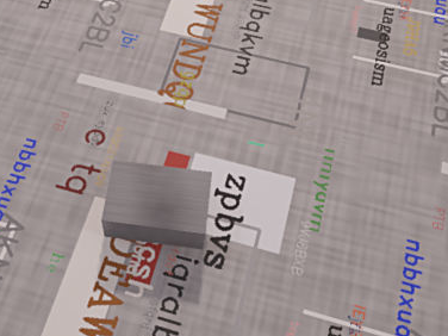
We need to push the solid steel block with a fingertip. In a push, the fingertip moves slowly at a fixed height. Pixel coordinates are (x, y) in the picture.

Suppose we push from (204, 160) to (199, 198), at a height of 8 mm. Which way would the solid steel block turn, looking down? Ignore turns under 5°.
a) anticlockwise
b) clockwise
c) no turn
b

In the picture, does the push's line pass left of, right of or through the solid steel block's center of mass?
Right of it

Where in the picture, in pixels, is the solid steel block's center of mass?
(157, 204)

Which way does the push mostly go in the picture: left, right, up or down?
down
